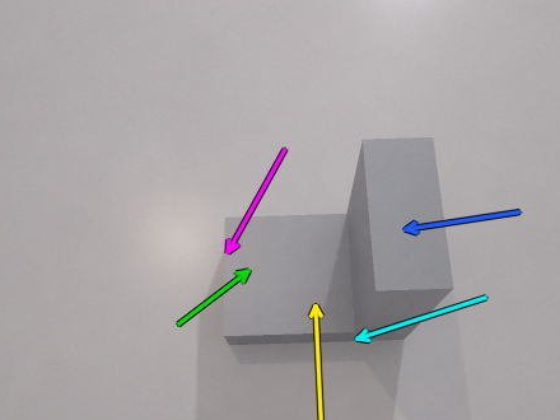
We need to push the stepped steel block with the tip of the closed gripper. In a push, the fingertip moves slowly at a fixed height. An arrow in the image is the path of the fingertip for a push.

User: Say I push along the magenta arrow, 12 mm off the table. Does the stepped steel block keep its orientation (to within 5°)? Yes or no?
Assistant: No

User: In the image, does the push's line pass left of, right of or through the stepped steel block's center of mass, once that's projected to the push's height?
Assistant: Left of it

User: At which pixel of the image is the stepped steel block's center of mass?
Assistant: (348, 263)

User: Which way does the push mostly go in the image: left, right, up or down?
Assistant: down
